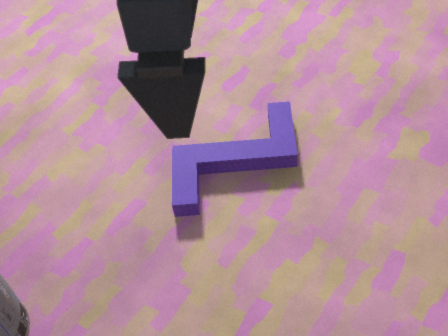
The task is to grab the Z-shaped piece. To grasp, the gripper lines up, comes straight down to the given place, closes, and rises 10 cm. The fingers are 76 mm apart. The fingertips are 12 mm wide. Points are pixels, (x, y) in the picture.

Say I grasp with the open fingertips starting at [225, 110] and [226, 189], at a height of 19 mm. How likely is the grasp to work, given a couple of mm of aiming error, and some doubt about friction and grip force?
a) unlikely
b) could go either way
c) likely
a
